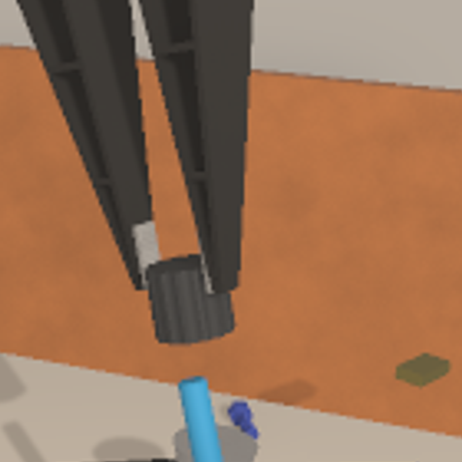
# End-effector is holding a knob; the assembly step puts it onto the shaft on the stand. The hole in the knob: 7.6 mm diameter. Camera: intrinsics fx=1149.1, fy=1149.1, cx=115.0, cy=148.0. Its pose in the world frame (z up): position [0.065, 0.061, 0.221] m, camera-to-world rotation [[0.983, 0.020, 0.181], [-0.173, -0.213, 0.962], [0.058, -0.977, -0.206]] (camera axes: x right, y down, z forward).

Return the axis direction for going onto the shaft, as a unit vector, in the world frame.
[0.22, -0.23, -0.95]
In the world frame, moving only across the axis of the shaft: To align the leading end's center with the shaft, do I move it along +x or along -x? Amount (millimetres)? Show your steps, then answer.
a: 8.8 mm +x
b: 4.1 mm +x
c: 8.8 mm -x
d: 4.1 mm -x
Move right ≈ -3.3 mm, along [0.95, -0.16, 0.26]
Move to the far side ≈ -4.4 mm, along [0.21, 0.96, -0.19]
x: -3.3 × 0.95 + -4.4 × 0.21 = -4.1 mm
Answer: d
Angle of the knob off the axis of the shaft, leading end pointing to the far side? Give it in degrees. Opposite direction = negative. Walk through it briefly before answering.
If it were straight, the knob would be seen about 80° from end-on
It's seen about 75° from end-on
Its rear end leans 80 - 75 = 5° to the near side, so its leading end points to the far side
Answer: 5
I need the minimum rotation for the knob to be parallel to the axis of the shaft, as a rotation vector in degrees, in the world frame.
[-5, -1, -1]
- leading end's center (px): x=195, y=332
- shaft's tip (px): x=191, y=380
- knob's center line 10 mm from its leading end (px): x=189, y=293
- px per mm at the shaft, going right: 4.1
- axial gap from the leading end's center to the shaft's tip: 10.5 mm
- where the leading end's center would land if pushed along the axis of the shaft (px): x=204, y=373
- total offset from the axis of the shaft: 5.5 mm
